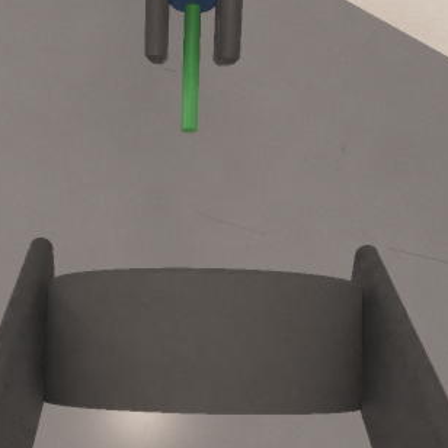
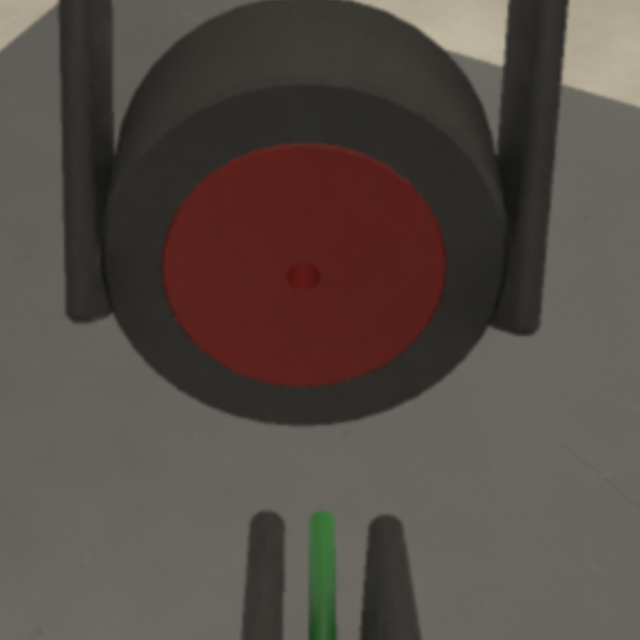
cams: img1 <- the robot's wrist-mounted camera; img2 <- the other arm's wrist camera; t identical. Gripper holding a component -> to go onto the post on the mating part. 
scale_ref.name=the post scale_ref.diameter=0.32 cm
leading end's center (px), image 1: (204, 285)
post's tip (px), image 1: (189, 131)
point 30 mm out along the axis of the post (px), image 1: (184, 286)
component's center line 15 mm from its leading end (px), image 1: (202, 371)
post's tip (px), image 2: (322, 518)
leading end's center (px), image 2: (303, 276)
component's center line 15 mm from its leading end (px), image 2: (303, 211)
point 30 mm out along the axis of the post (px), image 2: (321, 373)
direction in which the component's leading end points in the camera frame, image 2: [-0.02, 0.79, -0.62]
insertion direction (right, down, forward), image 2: [-0.02, 0.75, -0.66]
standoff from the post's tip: 30 mm
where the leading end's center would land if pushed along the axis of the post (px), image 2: (301, 421)
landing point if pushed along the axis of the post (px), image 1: (209, 112)
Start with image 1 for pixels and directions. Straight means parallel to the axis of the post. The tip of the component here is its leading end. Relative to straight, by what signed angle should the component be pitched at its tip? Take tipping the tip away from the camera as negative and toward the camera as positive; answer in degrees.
+4°
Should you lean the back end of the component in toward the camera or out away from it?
away
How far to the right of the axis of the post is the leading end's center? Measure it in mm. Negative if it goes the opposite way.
4
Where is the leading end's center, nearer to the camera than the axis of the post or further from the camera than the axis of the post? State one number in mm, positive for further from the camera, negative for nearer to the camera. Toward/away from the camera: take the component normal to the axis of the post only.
-15
